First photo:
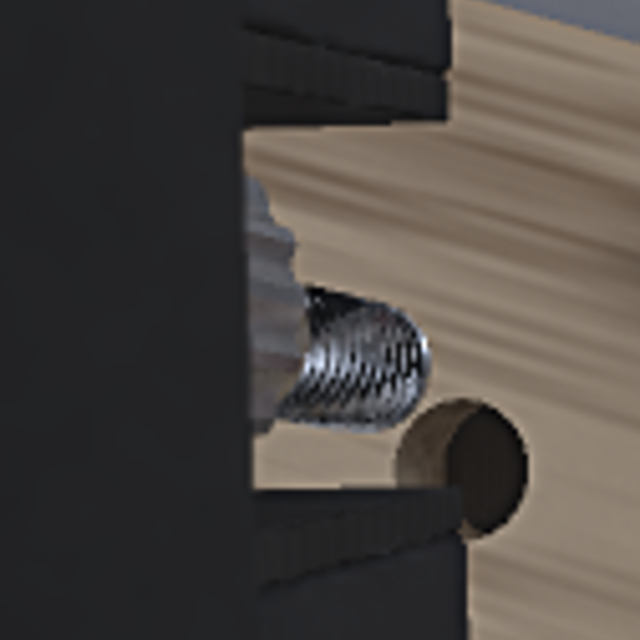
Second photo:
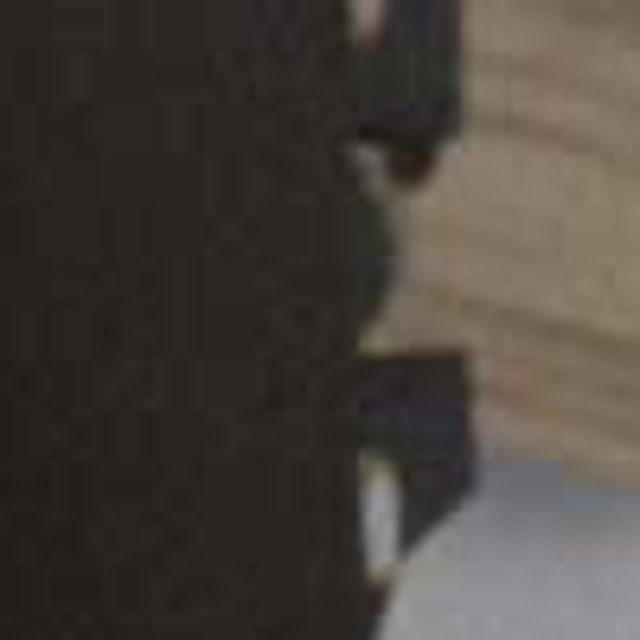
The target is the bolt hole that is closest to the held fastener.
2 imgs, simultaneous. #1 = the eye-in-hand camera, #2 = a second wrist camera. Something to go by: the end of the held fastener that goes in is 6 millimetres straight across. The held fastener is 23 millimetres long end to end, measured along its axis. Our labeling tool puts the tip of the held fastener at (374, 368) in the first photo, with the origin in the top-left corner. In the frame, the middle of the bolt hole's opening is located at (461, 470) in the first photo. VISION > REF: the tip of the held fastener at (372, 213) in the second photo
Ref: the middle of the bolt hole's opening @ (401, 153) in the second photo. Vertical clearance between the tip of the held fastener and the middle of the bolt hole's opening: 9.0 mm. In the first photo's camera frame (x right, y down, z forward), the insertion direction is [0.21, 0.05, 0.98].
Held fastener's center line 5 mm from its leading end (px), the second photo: (356, 221)
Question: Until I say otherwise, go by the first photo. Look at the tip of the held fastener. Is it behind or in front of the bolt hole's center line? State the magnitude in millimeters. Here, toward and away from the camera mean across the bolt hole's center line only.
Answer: 0.3 mm behind
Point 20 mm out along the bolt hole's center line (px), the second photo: (320, 157)
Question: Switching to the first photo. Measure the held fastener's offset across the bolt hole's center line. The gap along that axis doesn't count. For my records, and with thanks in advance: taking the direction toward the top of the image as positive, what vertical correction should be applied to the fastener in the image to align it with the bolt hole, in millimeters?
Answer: -4.6 mm
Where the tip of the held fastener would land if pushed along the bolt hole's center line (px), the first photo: (458, 375)
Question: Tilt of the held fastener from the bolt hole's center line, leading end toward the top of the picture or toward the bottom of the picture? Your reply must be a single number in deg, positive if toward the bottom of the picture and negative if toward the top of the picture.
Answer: 4
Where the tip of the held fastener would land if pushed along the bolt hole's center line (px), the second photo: (405, 207)
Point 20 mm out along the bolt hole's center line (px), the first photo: (258, 473)
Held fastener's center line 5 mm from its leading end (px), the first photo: (314, 357)
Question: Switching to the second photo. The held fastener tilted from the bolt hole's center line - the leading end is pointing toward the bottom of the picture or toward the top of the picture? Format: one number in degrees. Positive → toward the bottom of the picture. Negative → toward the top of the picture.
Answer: -4
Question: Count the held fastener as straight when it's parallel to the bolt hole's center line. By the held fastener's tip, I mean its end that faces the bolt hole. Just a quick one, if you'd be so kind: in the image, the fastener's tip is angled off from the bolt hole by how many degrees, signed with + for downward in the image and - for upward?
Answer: -4°
